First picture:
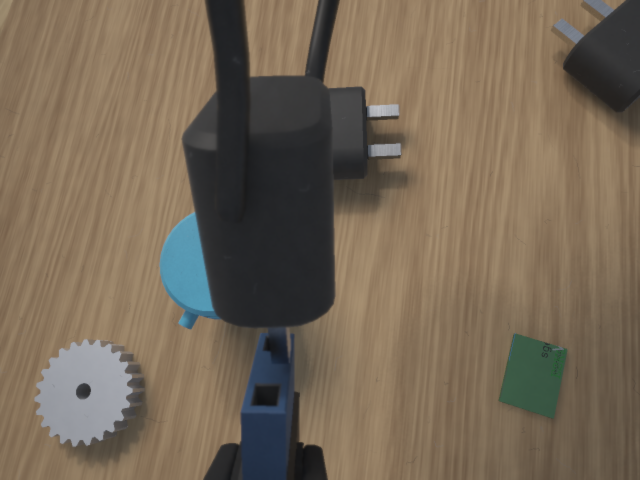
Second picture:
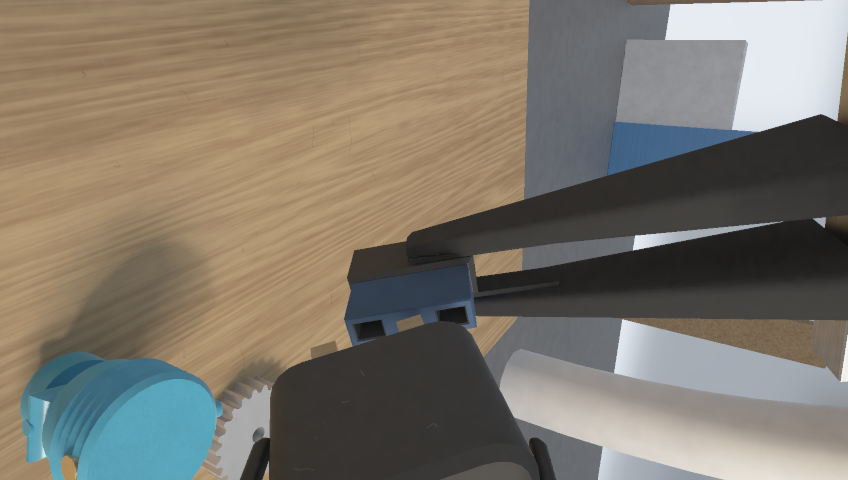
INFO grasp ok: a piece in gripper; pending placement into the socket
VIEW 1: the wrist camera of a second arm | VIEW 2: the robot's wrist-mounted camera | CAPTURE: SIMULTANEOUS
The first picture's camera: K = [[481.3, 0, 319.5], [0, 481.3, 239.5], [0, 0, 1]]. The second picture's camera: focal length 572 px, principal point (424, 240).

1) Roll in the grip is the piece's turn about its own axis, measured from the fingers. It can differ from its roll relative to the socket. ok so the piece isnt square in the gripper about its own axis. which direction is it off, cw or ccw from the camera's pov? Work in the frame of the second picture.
ccw
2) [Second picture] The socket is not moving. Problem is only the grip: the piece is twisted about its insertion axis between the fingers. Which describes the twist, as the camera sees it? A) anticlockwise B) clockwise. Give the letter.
A
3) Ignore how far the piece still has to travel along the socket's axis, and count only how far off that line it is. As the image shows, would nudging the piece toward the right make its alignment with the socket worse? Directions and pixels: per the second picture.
No
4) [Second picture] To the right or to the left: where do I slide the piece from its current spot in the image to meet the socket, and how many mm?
To the right, 11 mm
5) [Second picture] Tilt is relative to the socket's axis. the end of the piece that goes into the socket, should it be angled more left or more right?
right
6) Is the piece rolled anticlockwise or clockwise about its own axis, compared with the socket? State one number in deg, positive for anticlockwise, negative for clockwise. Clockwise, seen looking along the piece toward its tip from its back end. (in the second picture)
0
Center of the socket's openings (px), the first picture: (271, 366)
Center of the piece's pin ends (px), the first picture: (284, 324)
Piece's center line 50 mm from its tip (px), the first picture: (267, 130)
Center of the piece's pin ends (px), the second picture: (367, 336)
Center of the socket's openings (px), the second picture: (410, 324)
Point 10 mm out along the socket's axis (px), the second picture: (408, 347)
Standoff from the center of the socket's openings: 6 mm
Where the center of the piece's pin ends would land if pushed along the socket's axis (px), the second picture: (369, 322)
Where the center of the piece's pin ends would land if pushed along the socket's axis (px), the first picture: (284, 344)
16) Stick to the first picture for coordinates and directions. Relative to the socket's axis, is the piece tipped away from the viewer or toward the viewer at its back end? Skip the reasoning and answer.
Toward
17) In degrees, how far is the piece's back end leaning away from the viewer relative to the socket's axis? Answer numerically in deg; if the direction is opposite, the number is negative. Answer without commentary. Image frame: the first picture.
-13
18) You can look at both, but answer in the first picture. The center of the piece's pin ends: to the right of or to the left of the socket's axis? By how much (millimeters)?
Right, 3 mm
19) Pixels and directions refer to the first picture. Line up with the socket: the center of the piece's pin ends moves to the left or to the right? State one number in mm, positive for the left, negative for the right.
3
